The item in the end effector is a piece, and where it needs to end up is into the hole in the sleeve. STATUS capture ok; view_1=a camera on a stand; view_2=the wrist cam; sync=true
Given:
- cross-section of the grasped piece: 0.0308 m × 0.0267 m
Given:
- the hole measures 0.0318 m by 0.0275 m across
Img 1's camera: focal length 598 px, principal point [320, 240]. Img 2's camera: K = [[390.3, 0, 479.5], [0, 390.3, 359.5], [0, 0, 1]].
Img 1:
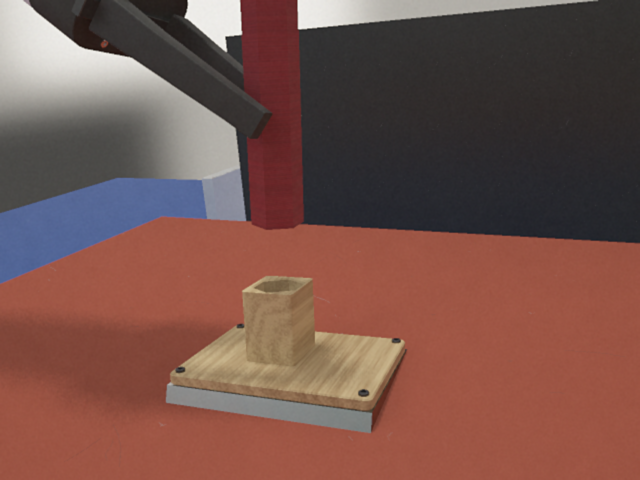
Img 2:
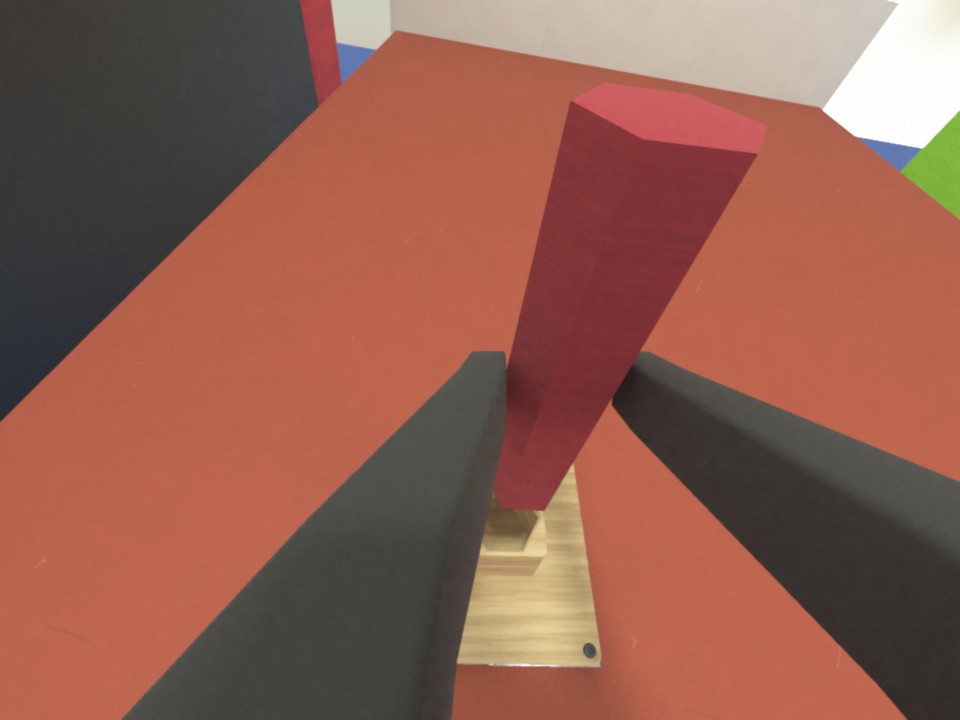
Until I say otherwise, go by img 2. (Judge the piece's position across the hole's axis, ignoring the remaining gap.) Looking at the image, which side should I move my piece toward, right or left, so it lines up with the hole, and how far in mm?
Left, 3 mm
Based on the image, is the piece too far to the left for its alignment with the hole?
No
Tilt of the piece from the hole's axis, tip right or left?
left
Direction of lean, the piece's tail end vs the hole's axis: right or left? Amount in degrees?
right, 4 deg
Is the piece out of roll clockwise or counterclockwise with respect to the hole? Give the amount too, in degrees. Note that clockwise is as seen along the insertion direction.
clockwise, 1 deg
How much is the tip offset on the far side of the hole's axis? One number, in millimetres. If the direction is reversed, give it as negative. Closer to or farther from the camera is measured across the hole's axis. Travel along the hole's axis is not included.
5
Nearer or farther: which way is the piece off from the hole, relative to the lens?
Farther
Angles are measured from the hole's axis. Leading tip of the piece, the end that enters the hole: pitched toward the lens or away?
Toward the lens
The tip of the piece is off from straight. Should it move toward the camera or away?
away
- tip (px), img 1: [277, 223]
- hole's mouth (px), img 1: [278, 284]
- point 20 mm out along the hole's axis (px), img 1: [276, 252]
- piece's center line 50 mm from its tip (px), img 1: [274, 137]
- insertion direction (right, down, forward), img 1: [0.04, 0.98, 0.20]
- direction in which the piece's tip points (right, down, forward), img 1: [0.02, 0.95, 0.30]
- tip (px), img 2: [521, 475]
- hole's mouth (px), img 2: [503, 517]
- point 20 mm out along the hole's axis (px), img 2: [507, 502]
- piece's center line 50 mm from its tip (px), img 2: [553, 399]
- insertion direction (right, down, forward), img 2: [-0.02, 0.63, 0.78]
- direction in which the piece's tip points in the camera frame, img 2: [-0.10, 0.66, 0.74]
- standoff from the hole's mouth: 39 mm
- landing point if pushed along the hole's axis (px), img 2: [513, 508]
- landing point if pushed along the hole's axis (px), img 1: [281, 287]
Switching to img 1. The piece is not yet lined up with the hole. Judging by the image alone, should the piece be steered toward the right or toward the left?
Toward the left
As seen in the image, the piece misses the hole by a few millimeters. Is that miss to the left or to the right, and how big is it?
To the right, 2 mm
